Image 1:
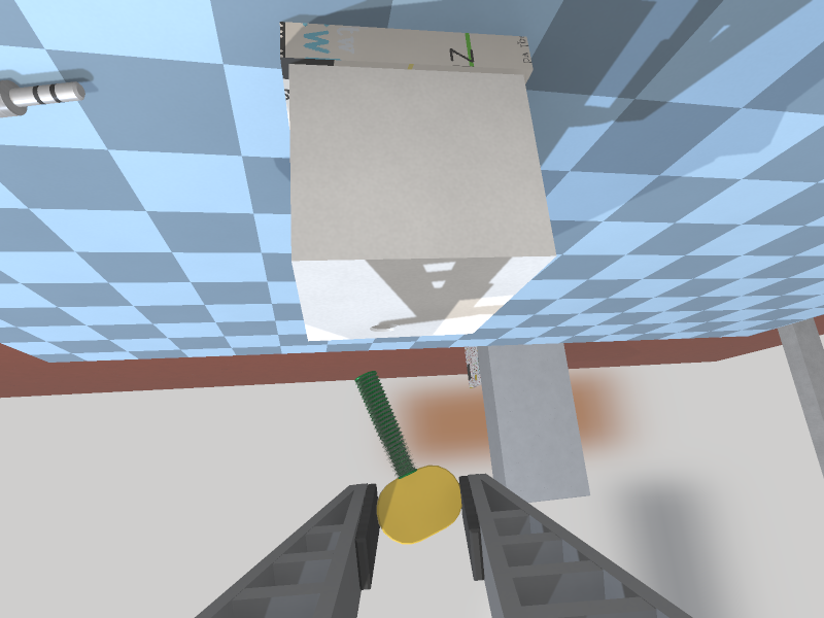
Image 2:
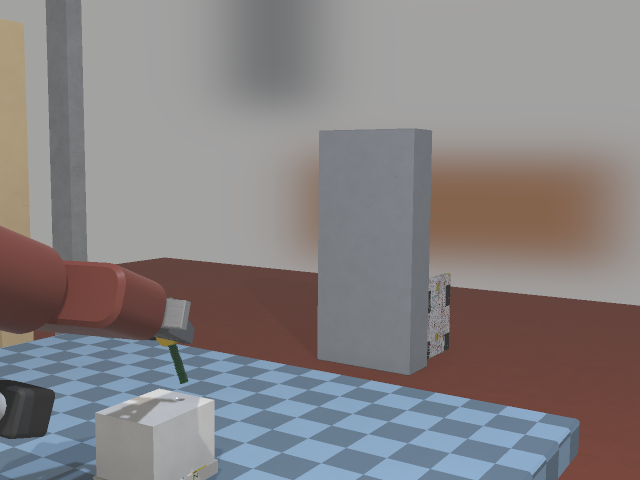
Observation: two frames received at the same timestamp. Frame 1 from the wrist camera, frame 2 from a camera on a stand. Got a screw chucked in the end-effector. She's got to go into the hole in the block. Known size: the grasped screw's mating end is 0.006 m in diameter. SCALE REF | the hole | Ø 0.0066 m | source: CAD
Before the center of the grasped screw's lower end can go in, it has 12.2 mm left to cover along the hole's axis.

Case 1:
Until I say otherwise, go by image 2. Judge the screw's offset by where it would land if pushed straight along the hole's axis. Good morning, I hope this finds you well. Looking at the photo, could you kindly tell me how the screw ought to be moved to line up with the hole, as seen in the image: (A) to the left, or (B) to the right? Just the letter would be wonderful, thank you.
A

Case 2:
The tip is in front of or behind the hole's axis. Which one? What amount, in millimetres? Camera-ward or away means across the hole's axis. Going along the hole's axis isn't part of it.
4.9 mm in front

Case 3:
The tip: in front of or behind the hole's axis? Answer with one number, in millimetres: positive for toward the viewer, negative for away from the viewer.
4.9

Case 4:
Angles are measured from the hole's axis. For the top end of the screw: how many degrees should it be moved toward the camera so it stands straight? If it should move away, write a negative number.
+9°

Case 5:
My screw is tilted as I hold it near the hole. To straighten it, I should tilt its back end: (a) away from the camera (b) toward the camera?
b

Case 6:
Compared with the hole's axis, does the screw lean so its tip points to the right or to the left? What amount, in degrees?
17 degrees right

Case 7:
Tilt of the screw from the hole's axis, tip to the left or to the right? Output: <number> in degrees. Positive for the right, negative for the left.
17

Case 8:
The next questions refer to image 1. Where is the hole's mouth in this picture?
[384, 328]

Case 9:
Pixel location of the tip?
[365, 375]

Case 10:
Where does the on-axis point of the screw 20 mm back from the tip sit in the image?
[398, 453]

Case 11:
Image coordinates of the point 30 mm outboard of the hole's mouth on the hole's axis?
[393, 449]

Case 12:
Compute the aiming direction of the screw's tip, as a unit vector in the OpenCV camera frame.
[-0.41, -0.87, 0.29]

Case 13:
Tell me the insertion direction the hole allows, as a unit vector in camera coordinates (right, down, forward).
[-0.08, -0.95, 0.29]

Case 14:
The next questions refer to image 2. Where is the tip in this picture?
[184, 382]

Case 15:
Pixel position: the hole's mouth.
[179, 399]

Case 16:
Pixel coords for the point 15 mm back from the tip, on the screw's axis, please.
[177, 359]

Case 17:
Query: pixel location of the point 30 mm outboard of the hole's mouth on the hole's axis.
[178, 353]

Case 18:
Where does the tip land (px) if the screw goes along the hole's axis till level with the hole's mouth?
[184, 401]

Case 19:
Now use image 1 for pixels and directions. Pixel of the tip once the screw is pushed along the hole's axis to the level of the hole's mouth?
[362, 327]

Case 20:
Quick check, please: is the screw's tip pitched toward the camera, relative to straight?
No

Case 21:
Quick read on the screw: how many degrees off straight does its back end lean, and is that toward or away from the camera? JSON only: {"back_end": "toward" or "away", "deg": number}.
{"back_end": "toward", "deg": 3}

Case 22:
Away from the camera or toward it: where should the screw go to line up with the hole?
Away from it

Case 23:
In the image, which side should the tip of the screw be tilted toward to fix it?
Right

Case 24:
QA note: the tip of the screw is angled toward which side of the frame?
Left
